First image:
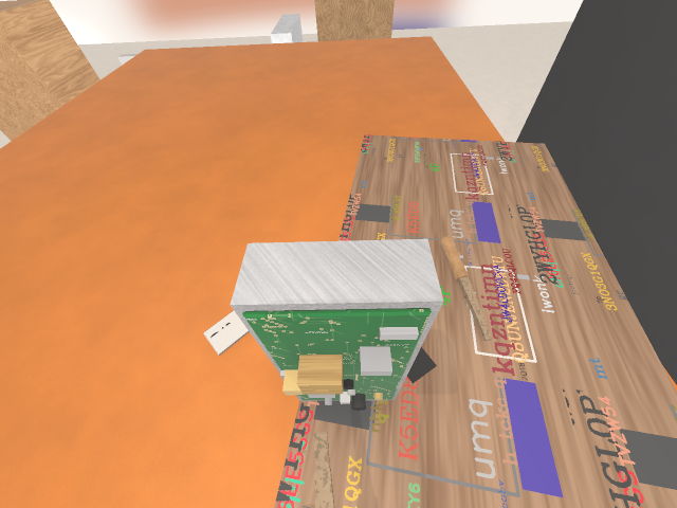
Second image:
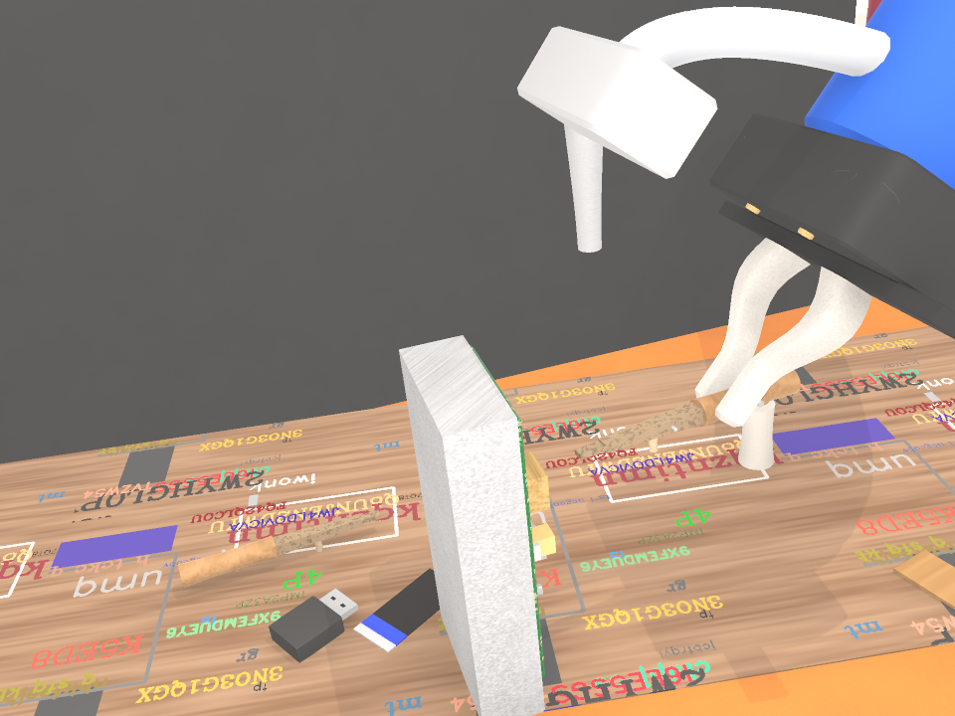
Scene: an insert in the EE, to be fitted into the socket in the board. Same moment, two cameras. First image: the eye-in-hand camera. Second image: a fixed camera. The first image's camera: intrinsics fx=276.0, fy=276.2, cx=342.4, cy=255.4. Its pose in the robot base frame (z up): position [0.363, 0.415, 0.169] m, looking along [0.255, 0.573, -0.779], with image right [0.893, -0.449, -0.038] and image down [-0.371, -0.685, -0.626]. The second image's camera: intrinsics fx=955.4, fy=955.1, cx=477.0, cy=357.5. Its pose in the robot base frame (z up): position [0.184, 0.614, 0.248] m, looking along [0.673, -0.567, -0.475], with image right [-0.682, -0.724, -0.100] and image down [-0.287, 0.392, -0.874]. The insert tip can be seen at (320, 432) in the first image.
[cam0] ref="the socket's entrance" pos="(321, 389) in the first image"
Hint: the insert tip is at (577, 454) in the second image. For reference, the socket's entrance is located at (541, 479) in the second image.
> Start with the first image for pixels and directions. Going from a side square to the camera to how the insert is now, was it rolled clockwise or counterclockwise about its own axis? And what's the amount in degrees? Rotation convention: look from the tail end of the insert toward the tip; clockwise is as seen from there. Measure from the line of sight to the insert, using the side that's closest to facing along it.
Hard to tell from this view: somewhere between 26.0° clockwise and 11.0° counterclockwise. A closer look or another angle would help.
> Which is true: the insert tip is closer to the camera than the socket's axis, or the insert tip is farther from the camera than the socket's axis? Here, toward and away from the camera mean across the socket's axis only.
closer
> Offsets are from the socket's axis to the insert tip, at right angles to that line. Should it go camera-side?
No.
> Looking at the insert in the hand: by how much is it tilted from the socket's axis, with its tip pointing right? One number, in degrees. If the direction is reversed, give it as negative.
-7.1
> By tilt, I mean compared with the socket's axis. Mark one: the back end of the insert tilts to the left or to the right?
right
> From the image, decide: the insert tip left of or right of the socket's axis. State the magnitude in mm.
0 mm
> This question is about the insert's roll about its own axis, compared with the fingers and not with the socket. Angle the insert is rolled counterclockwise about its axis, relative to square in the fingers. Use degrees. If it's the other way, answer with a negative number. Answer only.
4.7
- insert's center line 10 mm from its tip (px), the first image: (323, 474)
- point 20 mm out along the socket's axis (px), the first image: (317, 462)
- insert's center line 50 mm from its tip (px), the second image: (708, 409)
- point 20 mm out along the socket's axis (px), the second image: (599, 464)
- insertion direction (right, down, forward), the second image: [-0.95, 0.22, -0.20]
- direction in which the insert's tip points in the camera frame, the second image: [-0.91, 0.28, -0.31]
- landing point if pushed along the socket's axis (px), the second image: (539, 464)
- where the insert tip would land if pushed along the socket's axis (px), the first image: (322, 386)
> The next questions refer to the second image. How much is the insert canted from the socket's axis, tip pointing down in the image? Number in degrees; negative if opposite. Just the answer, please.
4.4
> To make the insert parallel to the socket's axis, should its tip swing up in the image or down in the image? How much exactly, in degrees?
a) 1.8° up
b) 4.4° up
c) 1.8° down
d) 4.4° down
b
